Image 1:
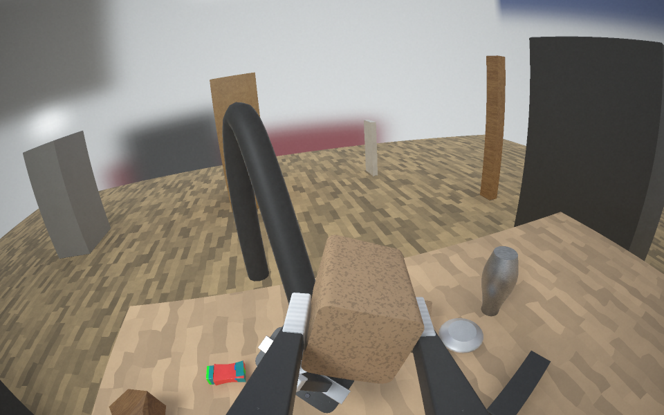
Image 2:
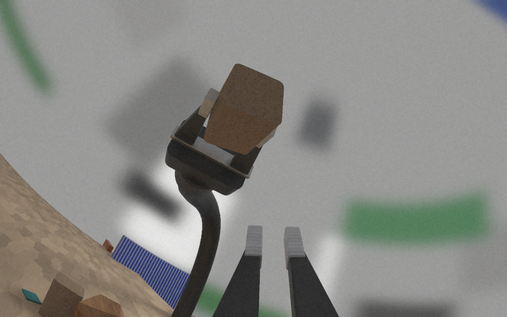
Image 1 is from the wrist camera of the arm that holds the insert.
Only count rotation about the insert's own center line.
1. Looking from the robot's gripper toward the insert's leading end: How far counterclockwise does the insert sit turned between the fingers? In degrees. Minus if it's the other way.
-12
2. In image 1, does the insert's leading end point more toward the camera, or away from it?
Away
